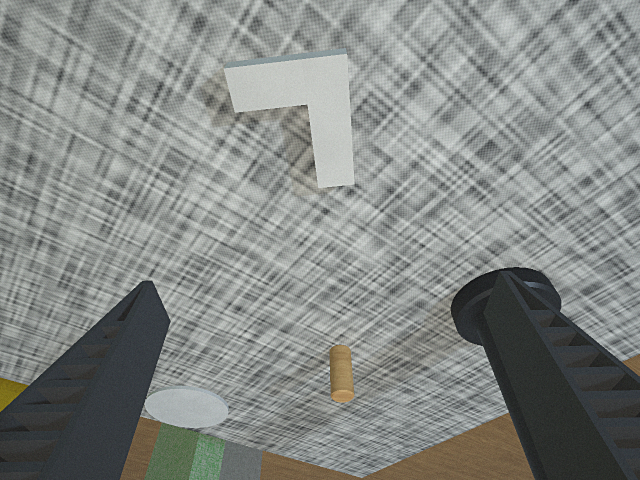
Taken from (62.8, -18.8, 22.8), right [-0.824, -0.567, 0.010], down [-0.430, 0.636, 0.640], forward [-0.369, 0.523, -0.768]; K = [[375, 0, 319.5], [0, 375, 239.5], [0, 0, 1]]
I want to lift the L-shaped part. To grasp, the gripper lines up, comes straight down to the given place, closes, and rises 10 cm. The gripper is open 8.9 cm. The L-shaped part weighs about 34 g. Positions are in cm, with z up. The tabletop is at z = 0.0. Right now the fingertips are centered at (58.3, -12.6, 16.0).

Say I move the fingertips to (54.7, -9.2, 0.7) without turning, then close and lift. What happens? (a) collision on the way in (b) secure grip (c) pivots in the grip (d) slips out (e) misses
b
